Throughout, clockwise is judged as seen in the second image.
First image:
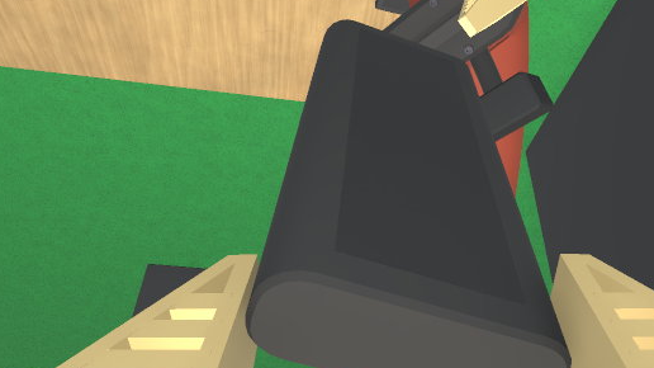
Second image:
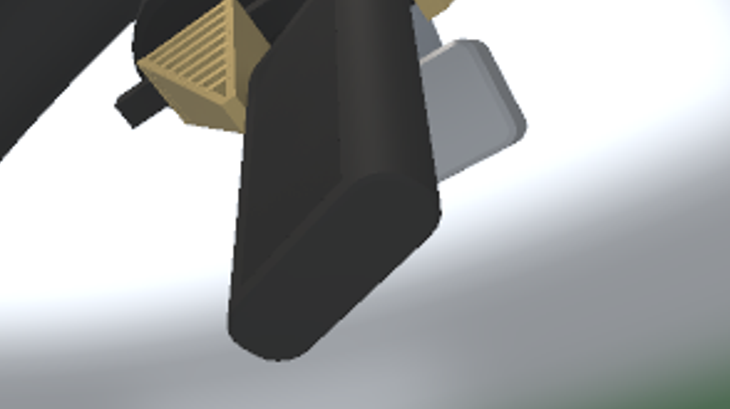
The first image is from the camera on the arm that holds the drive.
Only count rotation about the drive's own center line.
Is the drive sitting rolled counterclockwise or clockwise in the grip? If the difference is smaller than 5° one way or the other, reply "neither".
counterclockwise

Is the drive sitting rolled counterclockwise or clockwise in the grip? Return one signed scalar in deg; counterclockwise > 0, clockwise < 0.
20
